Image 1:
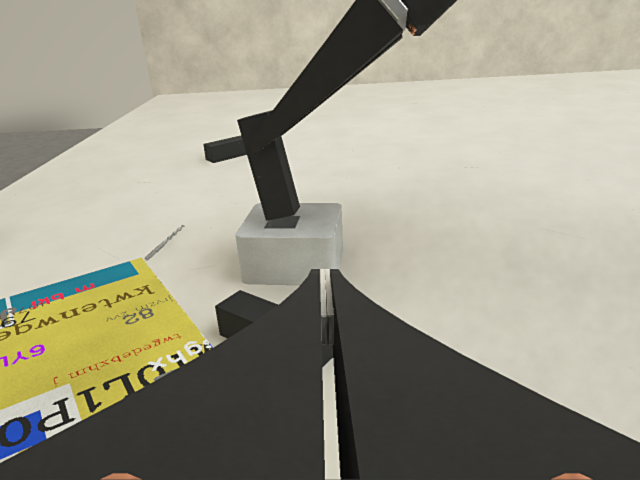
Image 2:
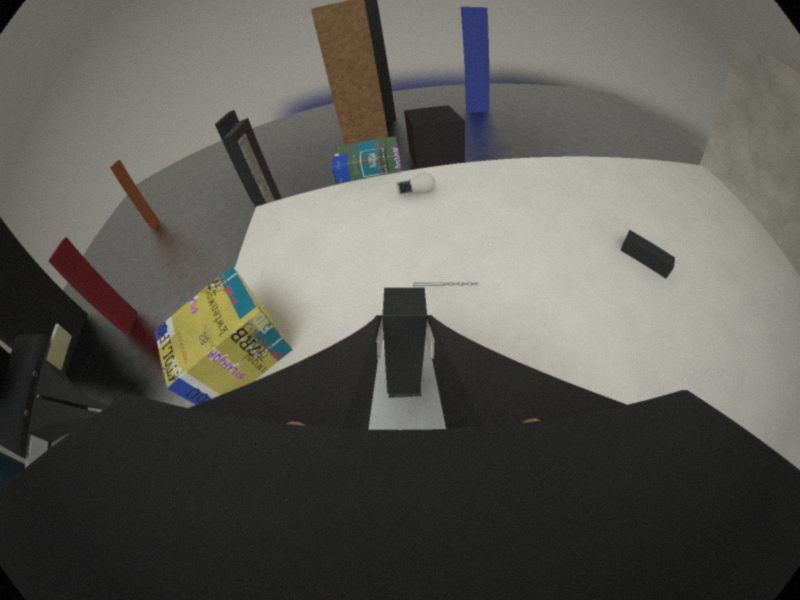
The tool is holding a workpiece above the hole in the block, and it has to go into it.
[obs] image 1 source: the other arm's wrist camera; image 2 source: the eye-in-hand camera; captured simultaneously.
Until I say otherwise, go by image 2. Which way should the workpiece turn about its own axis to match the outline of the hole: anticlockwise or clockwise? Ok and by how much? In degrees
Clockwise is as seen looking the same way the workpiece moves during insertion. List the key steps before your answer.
Across its tip, its midline runs from (387, 380) to (419, 380)
Matched to the hole, that would run from (387, 380) to (419, 380)
So it's rolled about 0°
Answer: 0°
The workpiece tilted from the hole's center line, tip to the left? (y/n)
yes
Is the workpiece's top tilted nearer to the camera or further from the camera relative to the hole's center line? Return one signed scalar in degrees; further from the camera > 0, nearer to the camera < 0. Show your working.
If it were straight, the workpiece would be seen about 22° from end-on
It's seen about 33° from end-on
Its top leans 33 - 22 = 11° further from the camera, so its tip points nearer to the camera
Answer: +11
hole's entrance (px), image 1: (282, 221)
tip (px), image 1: (283, 214)
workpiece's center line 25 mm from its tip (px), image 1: (273, 177)
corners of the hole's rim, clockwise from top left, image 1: (270, 215), (300, 215), (295, 228), (263, 228)
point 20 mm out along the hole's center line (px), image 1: (280, 194)
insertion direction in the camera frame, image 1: [0.05, 0.90, 0.44]
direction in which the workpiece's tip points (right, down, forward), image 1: [0.24, 0.93, 0.28]
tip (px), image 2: (403, 380)
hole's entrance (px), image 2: (404, 381)
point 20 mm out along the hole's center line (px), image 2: (400, 369)
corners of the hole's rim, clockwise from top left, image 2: (388, 368), (420, 366), (421, 396), (388, 397)
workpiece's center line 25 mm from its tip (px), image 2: (403, 356)
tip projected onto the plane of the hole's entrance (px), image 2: (404, 383)
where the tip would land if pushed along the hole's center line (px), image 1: (284, 221)
